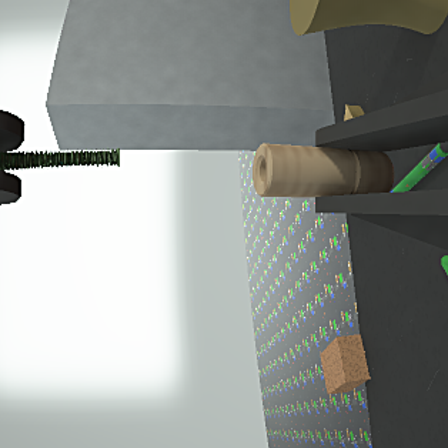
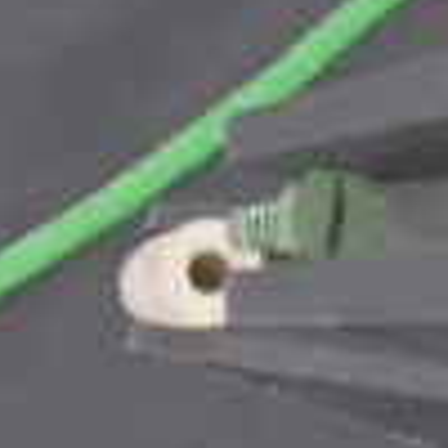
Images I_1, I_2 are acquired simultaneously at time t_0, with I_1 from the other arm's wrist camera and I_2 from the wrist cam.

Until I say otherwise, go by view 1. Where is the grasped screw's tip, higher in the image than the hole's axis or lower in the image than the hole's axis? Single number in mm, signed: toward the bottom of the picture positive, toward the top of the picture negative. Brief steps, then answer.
Tip at (119, 157), hole at (260, 170)
Gap along the axis ≈ 29.3 mm
Pushed straight in, it lands at (256, 162)
Its miss has a component of 7.4 px toward the top of the picture
Scale that way ≈ 4.7 px/mm
Offset = 7.4 / 4.7 = 1.6 mm
Answer: -1.6
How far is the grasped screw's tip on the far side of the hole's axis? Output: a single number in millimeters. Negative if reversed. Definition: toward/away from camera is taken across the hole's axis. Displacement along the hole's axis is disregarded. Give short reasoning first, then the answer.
Tip at (119, 157), hole at (260, 170)
Gap along the axis ≈ 29.3 mm
Pushed straight in, it lands at (256, 162)
Its miss has a component of 4.7 px to the far side
Scale that way ≈ 1.63 px/mm
Offset = 4.7 / 1.63 = 2.9 mm
Answer: 2.9
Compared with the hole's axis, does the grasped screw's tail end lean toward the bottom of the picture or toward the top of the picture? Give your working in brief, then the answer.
Tip at (119, 157)
20 mm back along its center line: (21, 160)
If it were straight, that would be at (21, 155)
The difference has a component of 4.8 px toward the bottom of the picture
At about 5.25 px/mm, that's 4.8 / 5.25 = 0.9 mm
Its tail end leans asin(0.9 / 20) = 3° that way, so its tip points toward the top of the picture
Answer: Down
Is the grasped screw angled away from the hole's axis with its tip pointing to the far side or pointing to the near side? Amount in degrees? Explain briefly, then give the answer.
If it were straight, the grasped screw would be seen about 86° from end-on
It's seen about 85° from end-on
Its tail end leans 86 - 85 = 1° to the near side, so its tip points to the far side
Answer: Far side, 1°
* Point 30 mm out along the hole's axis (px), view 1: (116, 165)
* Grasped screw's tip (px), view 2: (245, 230)
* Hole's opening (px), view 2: (210, 272)
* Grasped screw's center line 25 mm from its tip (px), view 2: (318, 221)
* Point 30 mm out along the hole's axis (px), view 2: (273, 255)
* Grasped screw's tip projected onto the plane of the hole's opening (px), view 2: (188, 251)
